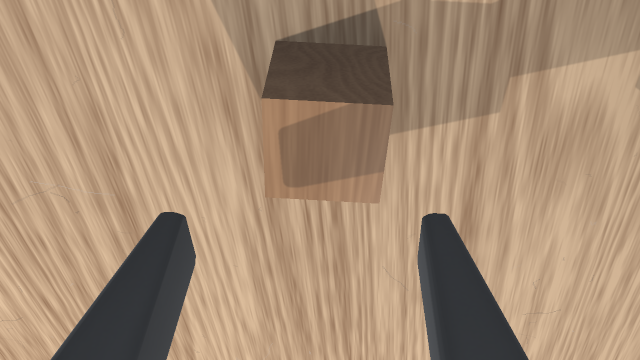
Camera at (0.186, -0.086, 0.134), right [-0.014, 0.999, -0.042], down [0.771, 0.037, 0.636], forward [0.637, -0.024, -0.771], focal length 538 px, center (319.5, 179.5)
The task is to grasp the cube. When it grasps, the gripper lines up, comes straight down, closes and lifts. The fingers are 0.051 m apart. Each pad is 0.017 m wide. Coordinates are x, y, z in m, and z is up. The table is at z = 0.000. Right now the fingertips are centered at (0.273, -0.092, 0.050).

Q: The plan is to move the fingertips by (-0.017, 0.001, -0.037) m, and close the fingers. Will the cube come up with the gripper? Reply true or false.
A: true
